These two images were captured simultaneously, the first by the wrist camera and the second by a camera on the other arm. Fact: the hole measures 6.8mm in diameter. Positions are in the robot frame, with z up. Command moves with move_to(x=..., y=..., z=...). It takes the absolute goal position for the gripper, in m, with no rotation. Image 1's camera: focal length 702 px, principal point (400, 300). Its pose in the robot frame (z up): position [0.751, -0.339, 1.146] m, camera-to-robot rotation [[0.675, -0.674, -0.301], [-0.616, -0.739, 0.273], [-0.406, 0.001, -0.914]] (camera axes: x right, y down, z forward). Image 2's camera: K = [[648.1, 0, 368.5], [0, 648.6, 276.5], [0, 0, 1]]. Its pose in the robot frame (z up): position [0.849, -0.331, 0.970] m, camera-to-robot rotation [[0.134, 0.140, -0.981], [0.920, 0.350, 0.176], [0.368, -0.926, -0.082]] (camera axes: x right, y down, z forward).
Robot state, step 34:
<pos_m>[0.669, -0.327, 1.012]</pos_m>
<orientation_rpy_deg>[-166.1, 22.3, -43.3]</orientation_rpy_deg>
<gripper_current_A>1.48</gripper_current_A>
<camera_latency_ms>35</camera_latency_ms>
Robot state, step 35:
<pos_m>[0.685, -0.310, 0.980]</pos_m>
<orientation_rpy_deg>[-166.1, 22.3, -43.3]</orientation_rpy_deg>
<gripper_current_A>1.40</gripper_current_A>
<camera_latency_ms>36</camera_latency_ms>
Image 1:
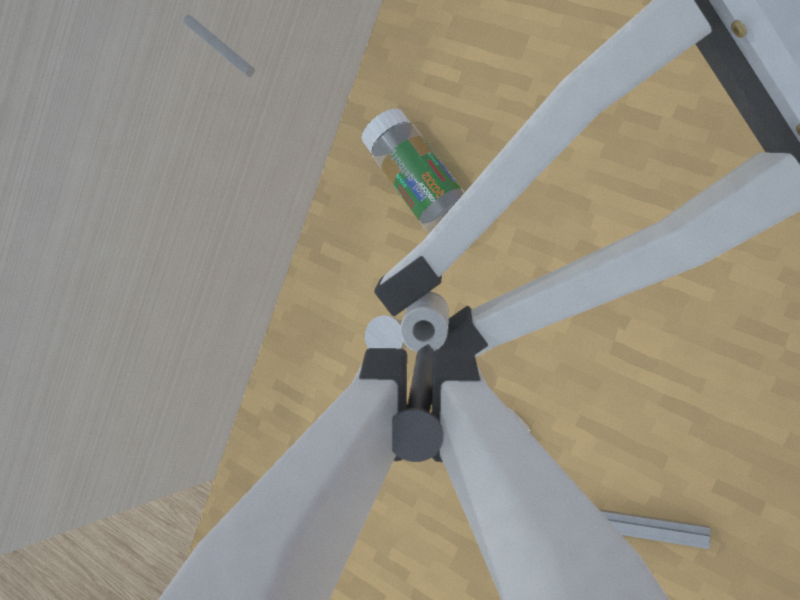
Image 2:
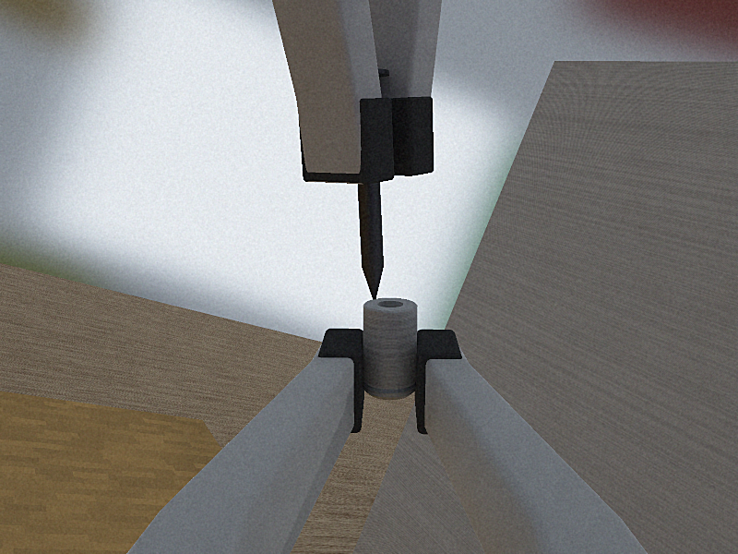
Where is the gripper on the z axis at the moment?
0.980 m

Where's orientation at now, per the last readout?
[-166.1, 22.3, -43.3]

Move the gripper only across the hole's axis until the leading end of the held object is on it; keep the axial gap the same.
move_to(x=0.687, y=-0.306, z=0.981)
